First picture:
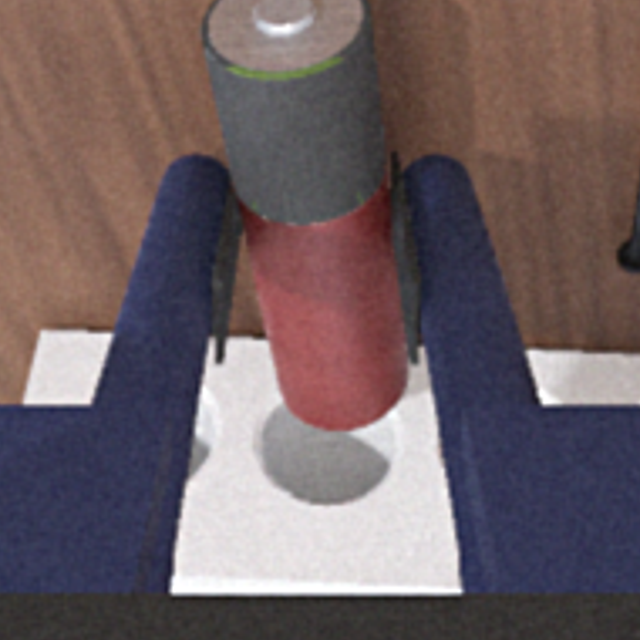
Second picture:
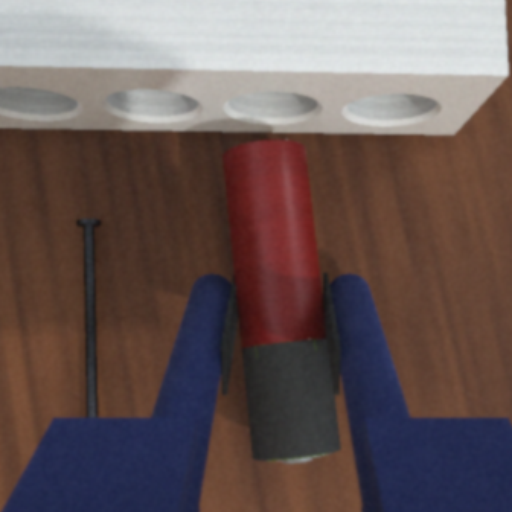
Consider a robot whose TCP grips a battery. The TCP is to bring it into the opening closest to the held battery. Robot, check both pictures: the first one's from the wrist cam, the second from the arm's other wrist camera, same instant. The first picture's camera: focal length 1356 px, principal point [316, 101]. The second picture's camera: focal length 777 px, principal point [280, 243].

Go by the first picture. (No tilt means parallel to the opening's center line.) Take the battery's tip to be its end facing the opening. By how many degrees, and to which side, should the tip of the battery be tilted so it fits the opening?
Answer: 6° to the left
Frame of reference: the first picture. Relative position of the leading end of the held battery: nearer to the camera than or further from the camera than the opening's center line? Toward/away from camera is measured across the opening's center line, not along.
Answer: further
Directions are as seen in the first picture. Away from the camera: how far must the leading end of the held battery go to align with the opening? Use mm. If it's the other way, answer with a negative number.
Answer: -4.7
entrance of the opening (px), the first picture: [328, 437]
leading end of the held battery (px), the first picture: [343, 376]
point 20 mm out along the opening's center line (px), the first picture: [329, 351]
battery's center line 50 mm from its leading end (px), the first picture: [301, 119]
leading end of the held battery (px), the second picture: [263, 151]
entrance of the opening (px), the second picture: [273, 109]
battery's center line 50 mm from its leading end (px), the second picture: [288, 381]
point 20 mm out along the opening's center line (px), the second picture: [272, 200]
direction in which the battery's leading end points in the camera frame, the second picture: [-0.11, -0.98, 0.17]
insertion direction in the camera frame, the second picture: [0.00, -0.99, 0.16]
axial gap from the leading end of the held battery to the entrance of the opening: 8.0 mm
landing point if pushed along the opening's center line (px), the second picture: [263, 115]
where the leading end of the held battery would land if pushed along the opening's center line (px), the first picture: [342, 410]
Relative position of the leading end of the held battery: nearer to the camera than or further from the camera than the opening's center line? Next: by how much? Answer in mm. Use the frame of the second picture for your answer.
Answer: further, 4.6 mm
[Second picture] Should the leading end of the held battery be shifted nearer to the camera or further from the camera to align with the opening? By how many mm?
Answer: nearer, 4.6 mm
